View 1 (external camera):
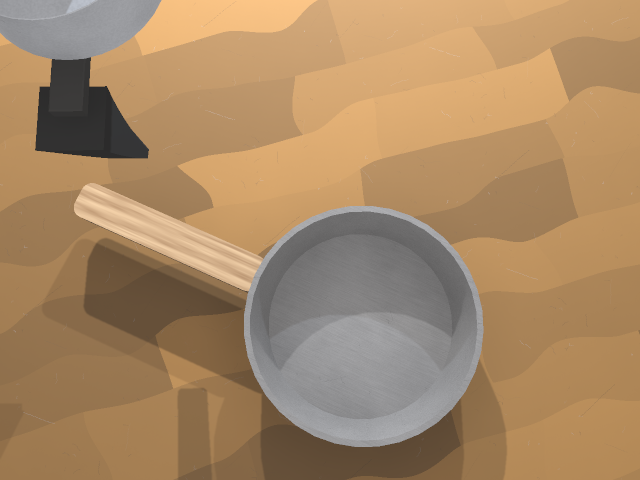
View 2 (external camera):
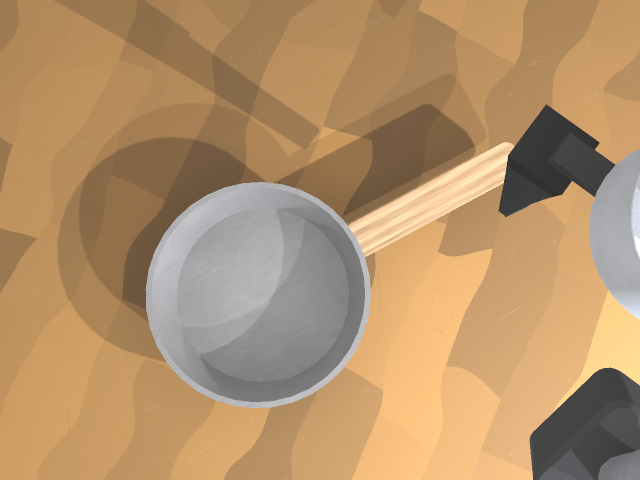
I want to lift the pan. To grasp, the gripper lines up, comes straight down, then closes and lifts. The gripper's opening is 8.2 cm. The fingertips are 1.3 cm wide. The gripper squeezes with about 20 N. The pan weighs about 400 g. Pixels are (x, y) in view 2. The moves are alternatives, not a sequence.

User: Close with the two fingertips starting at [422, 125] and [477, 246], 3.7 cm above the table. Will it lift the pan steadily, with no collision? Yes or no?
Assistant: No

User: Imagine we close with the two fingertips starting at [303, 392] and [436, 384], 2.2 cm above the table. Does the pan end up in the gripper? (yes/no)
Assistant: no

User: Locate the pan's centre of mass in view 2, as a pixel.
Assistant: [276, 286]
